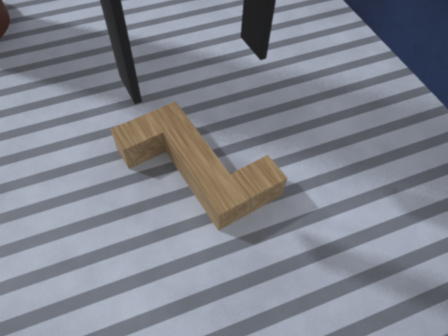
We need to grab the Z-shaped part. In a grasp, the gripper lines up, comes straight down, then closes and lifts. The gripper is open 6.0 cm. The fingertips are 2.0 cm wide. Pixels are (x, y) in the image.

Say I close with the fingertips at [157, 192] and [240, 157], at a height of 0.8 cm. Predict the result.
It's held firmly, and lifts cleanly.
